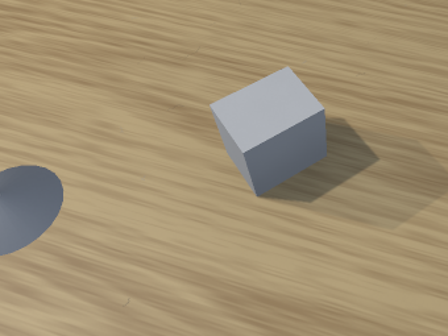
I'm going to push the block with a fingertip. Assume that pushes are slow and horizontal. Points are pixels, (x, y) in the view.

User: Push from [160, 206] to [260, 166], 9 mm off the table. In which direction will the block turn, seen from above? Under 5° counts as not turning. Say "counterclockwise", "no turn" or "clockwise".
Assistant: counterclockwise
